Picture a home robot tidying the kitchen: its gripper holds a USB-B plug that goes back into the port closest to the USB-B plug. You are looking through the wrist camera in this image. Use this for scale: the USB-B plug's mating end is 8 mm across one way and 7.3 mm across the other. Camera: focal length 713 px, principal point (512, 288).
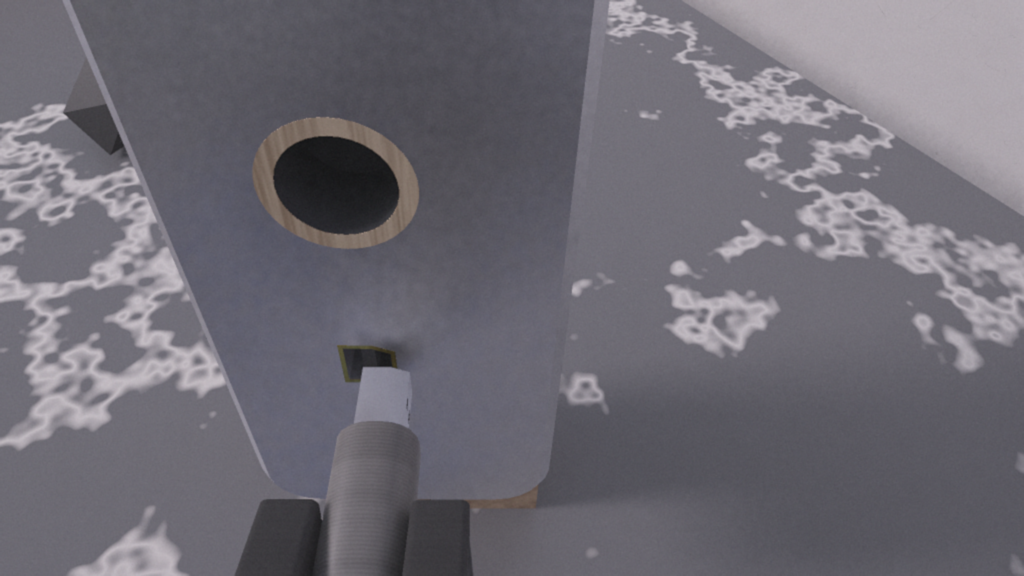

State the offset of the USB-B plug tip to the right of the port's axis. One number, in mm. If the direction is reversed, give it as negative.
+4
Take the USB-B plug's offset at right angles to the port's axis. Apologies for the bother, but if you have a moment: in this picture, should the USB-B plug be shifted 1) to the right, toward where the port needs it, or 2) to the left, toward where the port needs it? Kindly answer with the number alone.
2
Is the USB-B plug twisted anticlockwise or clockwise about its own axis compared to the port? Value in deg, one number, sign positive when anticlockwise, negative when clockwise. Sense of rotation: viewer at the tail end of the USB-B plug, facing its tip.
0
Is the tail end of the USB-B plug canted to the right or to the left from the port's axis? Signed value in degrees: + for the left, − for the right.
0
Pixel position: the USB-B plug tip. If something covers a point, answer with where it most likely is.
(388, 381)
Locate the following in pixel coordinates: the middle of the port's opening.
(369, 364)
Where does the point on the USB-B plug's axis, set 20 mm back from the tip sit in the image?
(373, 493)
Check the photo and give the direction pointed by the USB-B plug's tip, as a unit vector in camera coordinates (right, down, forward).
[-0.01, -0.72, 0.70]
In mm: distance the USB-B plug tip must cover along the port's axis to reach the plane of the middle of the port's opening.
3 mm
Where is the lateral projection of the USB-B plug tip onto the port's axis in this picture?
(366, 379)
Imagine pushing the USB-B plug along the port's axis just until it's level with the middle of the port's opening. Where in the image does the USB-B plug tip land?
(390, 366)
